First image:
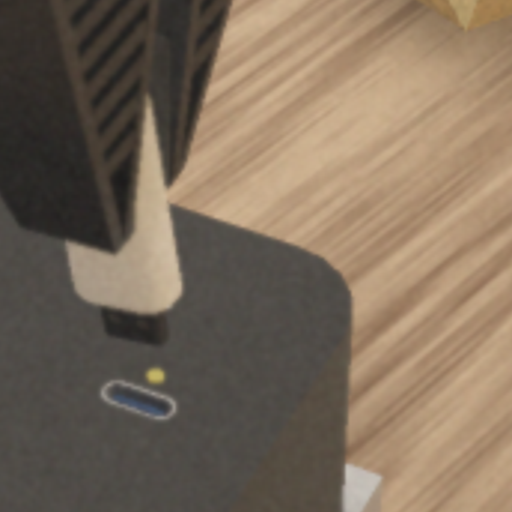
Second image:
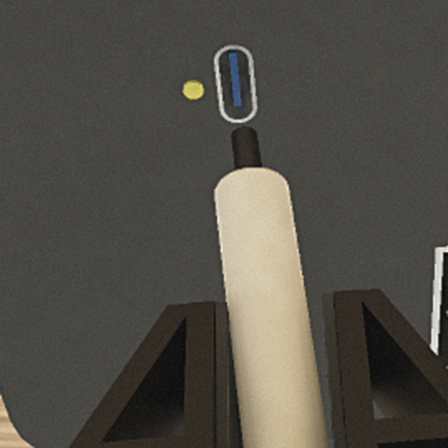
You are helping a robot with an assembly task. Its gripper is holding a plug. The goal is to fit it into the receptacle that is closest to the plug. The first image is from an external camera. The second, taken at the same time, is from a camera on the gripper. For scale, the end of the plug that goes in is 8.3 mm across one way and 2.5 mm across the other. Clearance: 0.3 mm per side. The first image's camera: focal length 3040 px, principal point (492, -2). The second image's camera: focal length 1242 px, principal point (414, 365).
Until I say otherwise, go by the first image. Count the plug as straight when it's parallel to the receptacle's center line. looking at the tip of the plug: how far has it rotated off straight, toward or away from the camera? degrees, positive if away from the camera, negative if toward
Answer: -4°

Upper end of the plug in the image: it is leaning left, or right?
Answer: left

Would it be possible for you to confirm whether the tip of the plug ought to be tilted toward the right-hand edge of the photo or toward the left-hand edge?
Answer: It ought to be tilted toward the left-hand edge.
